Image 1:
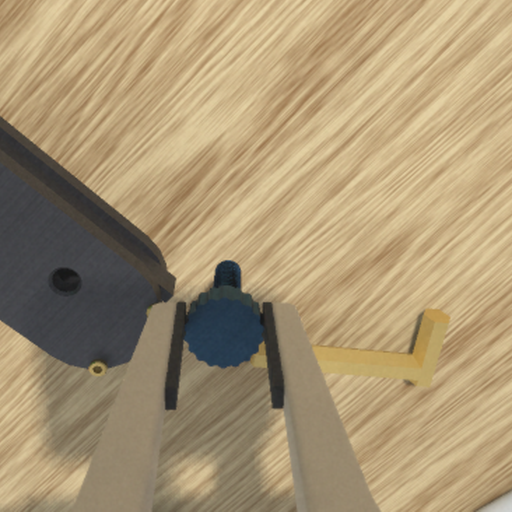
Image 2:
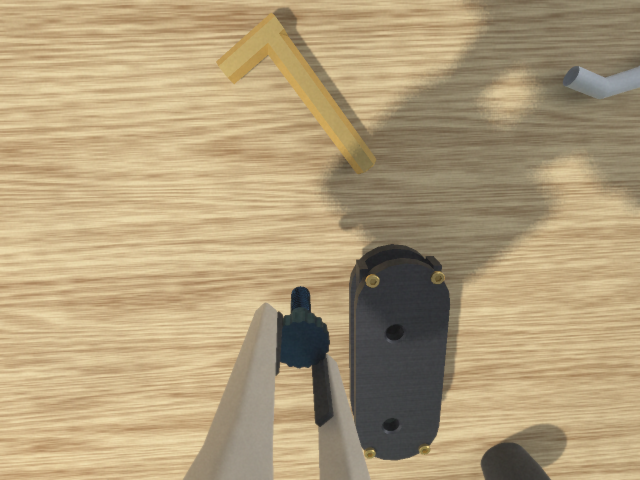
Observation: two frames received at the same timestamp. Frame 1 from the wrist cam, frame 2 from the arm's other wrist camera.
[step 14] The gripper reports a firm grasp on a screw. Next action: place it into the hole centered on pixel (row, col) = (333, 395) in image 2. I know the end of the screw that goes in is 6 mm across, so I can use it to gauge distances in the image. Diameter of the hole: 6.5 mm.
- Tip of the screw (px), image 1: [228, 271]
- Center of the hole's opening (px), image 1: [64, 281]
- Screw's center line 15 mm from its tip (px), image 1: [225, 305]
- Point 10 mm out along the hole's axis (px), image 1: [52, 304]
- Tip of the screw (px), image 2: [300, 294]
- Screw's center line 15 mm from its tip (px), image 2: [300, 322]
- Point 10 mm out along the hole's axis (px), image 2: [402, 350]
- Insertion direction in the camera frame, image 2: [-0.06, -0.32, 0.95]
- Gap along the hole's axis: 11 mm
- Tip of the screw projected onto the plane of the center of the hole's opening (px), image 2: [300, 279]
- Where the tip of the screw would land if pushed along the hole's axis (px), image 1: [227, 250]

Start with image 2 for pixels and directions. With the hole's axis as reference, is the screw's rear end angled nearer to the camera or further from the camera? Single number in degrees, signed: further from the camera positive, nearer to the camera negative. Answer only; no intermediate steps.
3.4

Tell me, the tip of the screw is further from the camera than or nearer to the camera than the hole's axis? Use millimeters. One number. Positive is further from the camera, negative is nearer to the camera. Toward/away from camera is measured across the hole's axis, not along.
-30

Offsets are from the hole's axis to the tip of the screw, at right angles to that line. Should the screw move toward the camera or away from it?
away

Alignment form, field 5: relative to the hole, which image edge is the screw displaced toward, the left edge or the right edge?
Left edge

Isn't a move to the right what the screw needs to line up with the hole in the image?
Yes

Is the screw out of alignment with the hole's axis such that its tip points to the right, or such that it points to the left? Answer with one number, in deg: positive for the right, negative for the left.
1.2

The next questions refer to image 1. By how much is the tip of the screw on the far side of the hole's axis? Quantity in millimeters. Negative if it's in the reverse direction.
-19

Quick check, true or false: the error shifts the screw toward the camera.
True
